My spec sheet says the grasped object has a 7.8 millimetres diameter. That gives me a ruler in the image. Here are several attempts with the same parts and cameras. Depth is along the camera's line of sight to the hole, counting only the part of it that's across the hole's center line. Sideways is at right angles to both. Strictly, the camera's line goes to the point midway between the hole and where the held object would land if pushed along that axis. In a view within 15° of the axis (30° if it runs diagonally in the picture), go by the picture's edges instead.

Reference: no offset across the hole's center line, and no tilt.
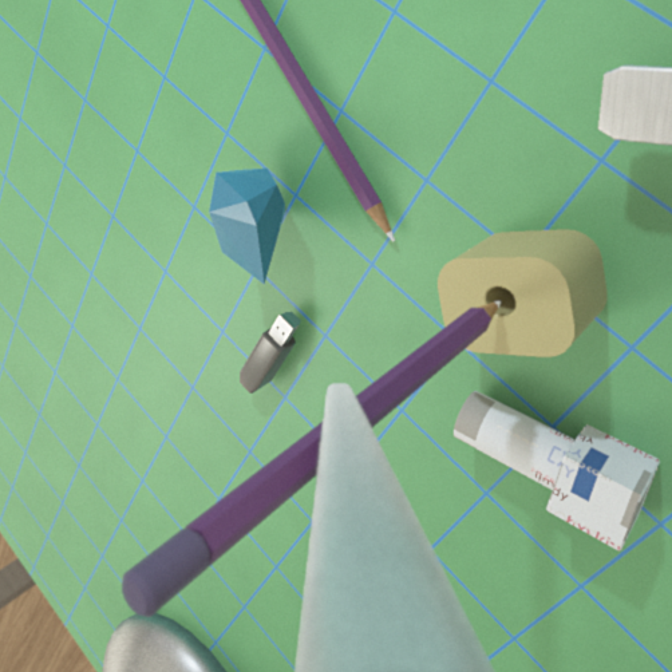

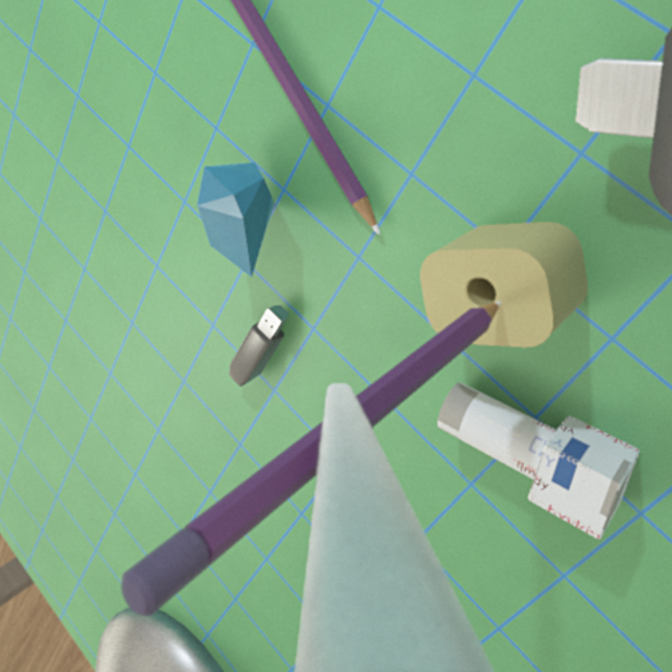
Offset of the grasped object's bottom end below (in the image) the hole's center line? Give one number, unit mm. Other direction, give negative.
6
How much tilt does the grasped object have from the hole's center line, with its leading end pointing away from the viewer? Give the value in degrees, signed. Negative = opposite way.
0
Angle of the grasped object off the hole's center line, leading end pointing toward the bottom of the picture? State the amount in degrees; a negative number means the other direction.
0
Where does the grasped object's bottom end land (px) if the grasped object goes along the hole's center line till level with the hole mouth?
[500, 302]

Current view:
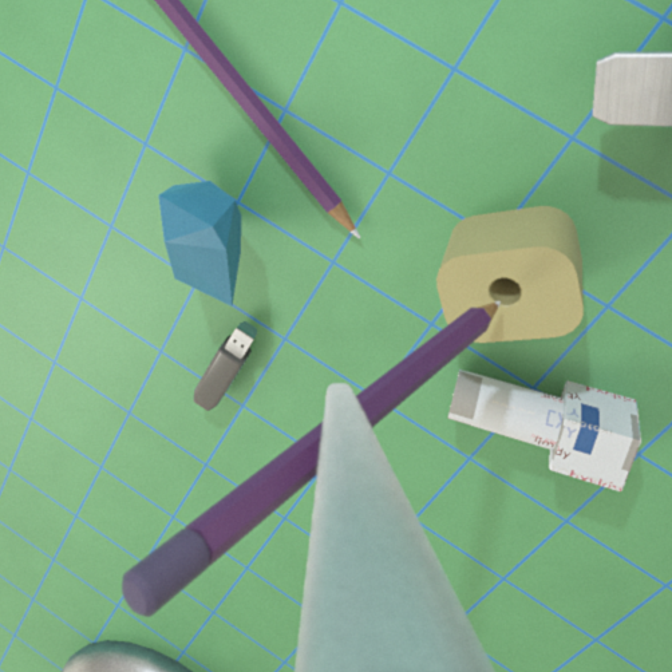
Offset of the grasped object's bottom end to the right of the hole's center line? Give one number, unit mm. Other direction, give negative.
-1
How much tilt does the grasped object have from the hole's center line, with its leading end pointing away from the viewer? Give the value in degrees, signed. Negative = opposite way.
5
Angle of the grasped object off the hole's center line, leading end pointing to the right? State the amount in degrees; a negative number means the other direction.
19
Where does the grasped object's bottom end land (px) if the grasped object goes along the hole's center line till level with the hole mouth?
[500, 295]

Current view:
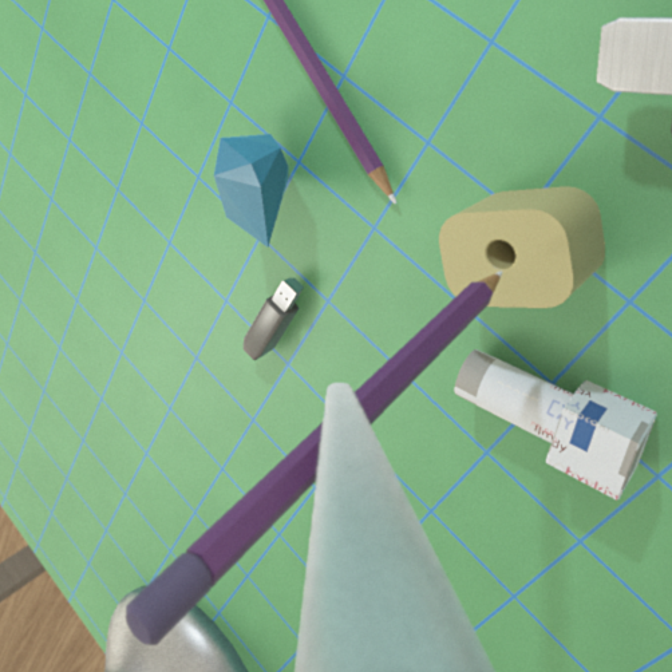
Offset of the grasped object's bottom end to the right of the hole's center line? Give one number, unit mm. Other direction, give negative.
4
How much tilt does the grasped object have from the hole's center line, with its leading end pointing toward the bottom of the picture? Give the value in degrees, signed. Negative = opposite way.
-6
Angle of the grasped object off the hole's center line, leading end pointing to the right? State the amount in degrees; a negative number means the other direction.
0
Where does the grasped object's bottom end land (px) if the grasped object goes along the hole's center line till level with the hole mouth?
[512, 263]

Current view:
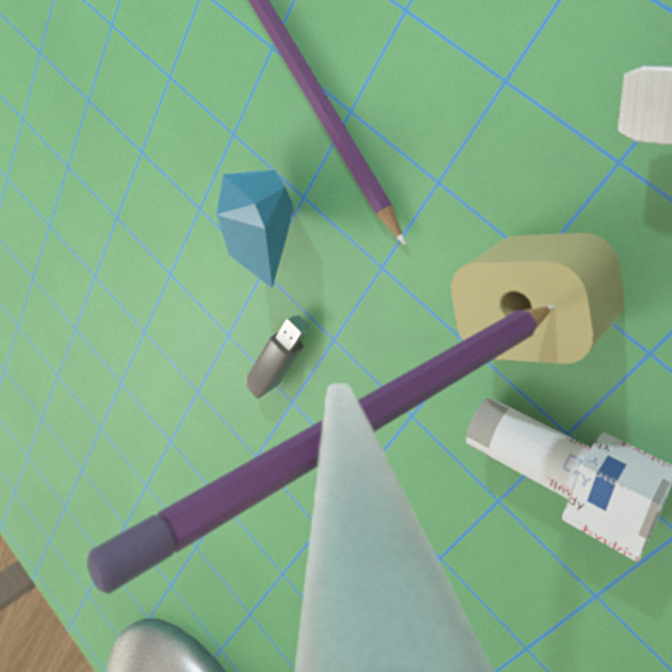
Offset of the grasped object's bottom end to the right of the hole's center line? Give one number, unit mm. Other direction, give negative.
11
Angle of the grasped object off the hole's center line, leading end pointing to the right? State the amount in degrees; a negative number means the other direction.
11
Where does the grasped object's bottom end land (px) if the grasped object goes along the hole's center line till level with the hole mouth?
[553, 305]

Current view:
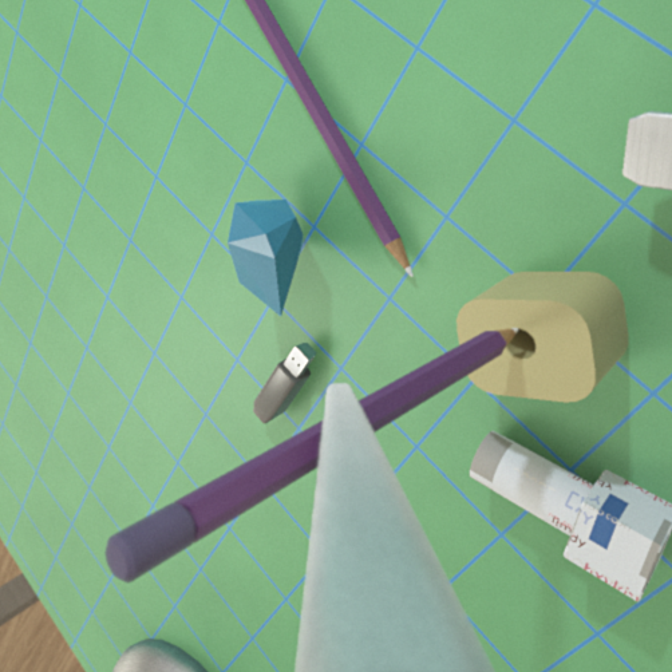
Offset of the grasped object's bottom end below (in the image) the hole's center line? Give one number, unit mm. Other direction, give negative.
-4
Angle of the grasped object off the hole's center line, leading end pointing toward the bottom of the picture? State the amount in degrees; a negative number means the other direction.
4
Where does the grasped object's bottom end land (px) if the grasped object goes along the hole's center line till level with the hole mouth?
[517, 328]

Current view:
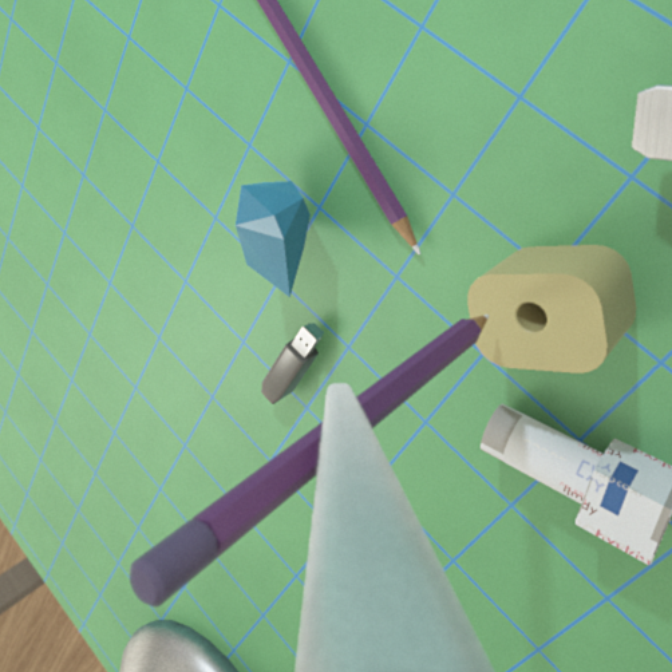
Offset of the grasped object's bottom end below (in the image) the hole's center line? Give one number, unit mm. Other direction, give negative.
-9
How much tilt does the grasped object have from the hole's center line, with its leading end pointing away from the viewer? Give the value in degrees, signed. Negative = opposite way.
4
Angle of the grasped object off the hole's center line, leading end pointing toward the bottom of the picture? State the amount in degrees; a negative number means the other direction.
0
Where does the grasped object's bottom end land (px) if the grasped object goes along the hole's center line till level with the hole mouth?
[496, 308]
